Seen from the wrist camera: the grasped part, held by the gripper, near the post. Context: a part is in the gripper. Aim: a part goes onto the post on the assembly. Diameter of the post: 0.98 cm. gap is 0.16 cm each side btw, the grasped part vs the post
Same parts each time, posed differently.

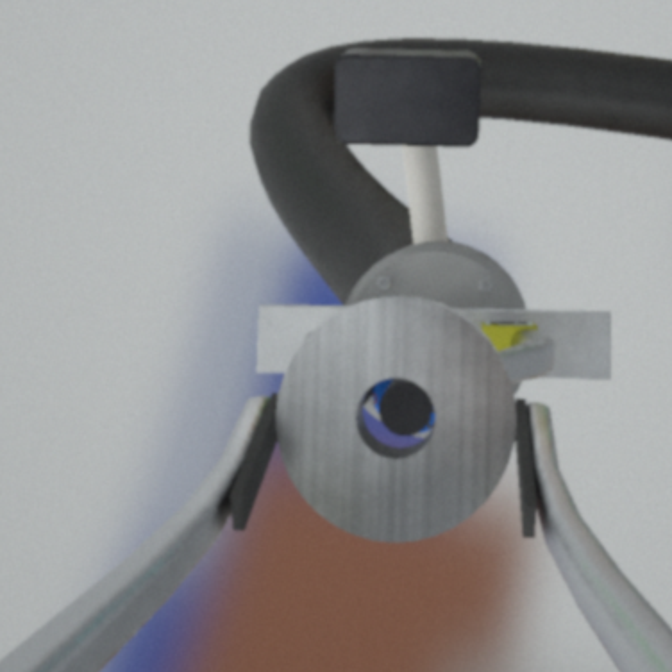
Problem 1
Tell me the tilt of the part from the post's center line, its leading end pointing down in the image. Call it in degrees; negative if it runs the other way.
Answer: 0.0
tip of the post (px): (405,409)
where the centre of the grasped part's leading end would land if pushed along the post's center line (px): (404,400)
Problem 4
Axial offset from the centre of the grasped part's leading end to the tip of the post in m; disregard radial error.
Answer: Unclear when looking along the axis: probably 0.0000 to 0.0170 m. A side view would help.

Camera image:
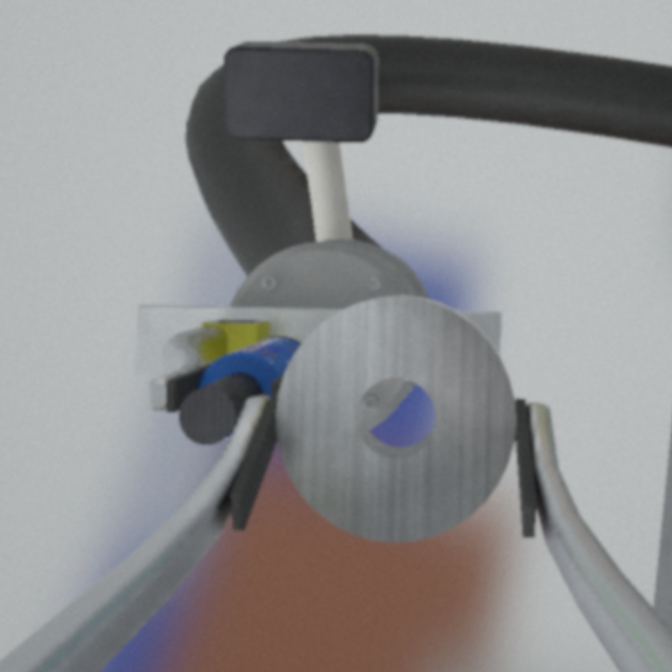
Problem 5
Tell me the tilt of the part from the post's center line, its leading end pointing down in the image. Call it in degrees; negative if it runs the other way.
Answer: 0.0
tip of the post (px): (207,416)
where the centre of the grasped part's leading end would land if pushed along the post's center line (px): (400,408)
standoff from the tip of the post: 0.0005 m

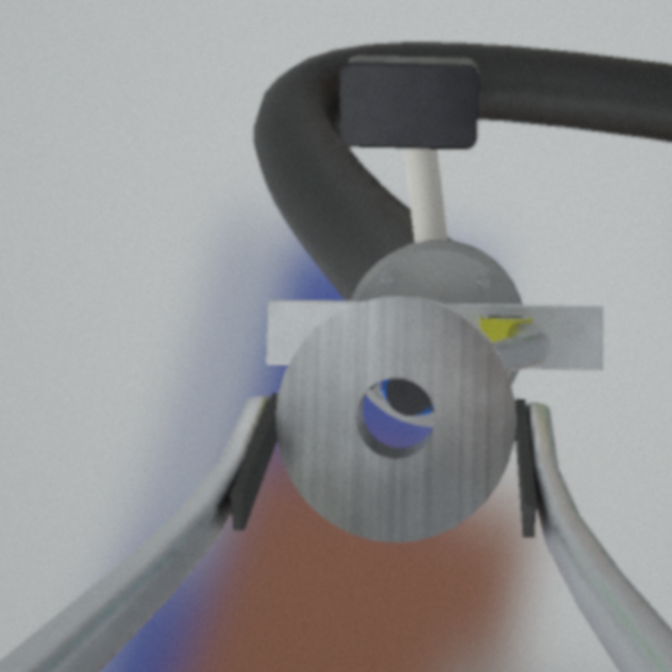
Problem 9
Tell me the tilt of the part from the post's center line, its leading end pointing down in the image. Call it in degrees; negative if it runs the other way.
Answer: 0.0
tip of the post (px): (409,391)
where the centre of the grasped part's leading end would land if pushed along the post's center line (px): (409,389)
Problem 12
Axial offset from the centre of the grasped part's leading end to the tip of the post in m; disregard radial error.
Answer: Unclear when looking along the axis: probably 0.0140 to 0.0330 m. A side view would help.

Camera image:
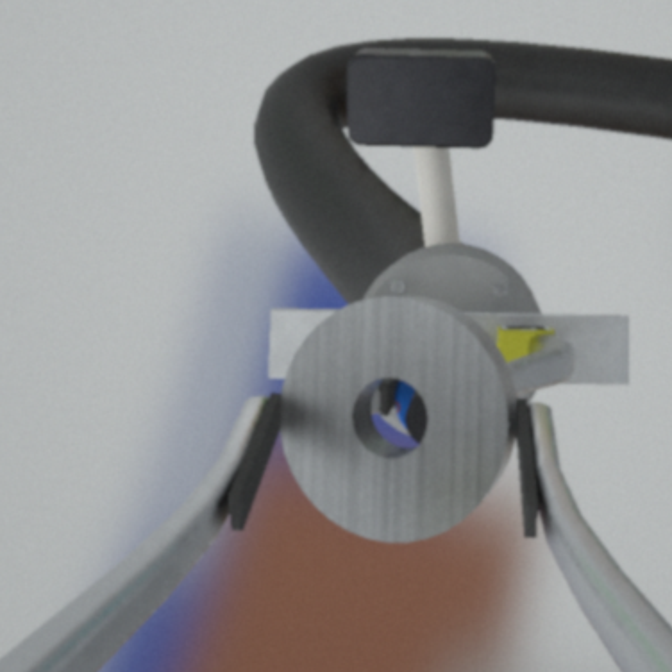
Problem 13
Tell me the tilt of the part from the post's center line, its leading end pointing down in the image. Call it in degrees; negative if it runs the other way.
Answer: 0.2
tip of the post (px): (432,419)
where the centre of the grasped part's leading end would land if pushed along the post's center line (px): (408,404)
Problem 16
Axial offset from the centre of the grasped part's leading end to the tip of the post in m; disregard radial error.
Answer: Unclear when looking along the axis: probably 0.0000 to 0.0120 m. A side view would help.

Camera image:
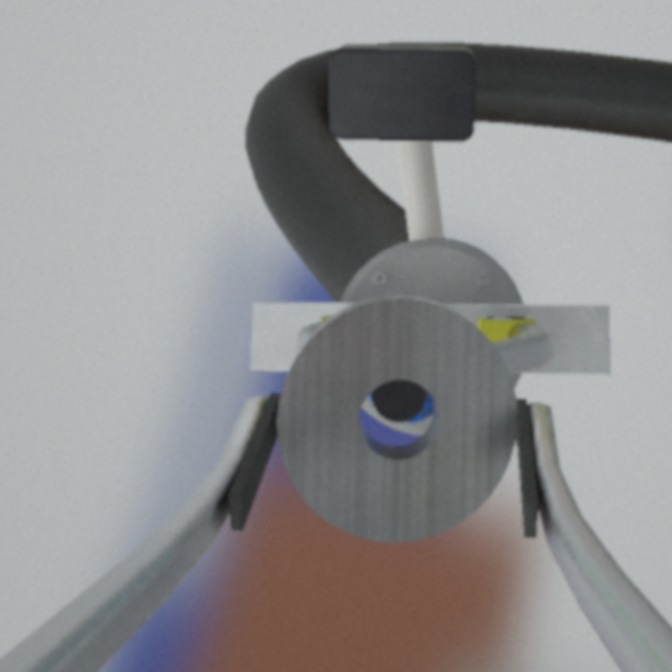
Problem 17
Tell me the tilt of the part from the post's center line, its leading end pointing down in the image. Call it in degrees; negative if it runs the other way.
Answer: -3.2
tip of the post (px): (398,394)
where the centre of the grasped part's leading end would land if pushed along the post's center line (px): (399,403)
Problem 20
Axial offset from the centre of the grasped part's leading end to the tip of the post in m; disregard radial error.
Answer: Unclear when looking along the axis: probably 0.0000 to 0.0130 m. A side view would help.

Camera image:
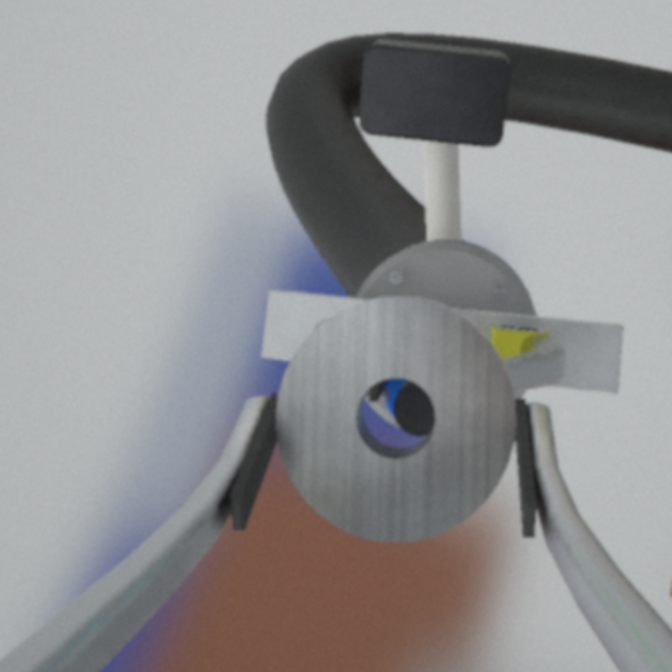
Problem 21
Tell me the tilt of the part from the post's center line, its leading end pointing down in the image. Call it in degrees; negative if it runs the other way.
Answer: 0.0
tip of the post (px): (420,409)
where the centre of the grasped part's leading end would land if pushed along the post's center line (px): (403,403)
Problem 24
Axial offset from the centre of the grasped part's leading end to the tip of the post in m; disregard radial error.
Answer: Unclear when looking along the axis: probably 0.0000 to 0.0140 m. A side view would help.

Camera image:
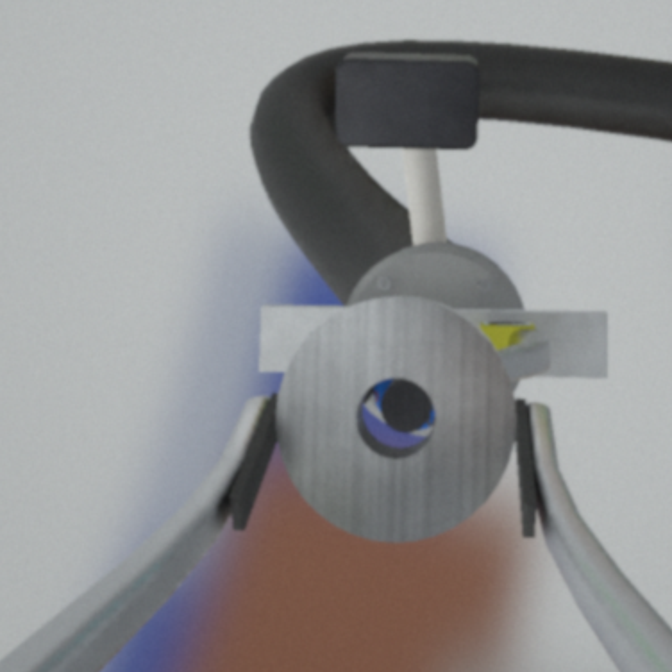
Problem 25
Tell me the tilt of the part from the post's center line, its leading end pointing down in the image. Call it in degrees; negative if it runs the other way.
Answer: 0.0
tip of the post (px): (405,406)
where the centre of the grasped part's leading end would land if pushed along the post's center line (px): (406,396)
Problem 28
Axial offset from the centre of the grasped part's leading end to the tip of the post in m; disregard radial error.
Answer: Unclear when looking along the axis: probably 0.0040 to 0.0220 m. A side view would help.

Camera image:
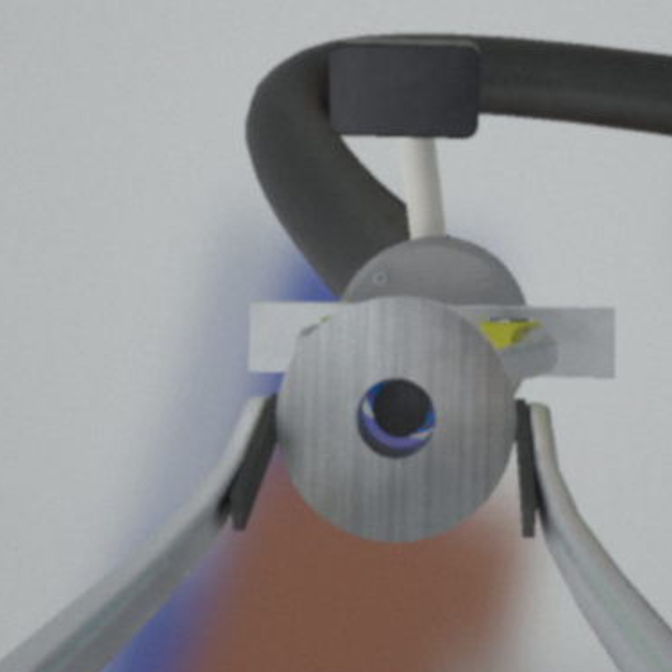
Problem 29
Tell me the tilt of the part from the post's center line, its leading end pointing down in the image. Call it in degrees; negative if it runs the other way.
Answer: 0.0
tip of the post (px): (400,409)
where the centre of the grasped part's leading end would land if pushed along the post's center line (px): (400,409)
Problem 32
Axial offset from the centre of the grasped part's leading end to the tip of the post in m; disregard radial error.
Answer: Unclear when looking along the axis: probably 0.0000 to 0.0070 m. A side view would help.
